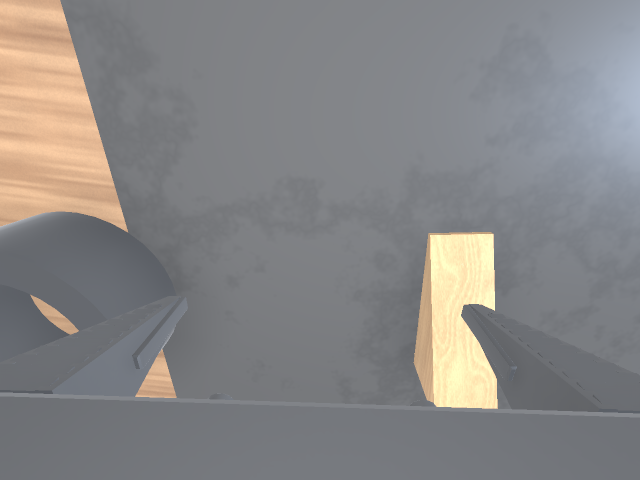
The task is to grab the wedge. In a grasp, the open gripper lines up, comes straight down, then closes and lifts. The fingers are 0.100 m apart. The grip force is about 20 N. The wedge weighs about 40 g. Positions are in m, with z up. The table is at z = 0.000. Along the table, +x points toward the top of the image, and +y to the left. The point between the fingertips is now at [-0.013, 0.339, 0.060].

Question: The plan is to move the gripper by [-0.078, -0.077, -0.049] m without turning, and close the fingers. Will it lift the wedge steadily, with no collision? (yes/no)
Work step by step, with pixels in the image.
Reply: Open fingertips: [367, 364] and [531, 369]
Their height above the table: 0.012 m
Way in: clear.
The fingers overlap it by 0.027 m from their tips.
Width at the pads: 0.032 m
Once gripped, the pads press on it head-on.
Weight: about 40 g
Center of mass: [454, 336], 0.025 m horizontally from the middle of where it's gripped
The pads can hold that.
Answer: yes
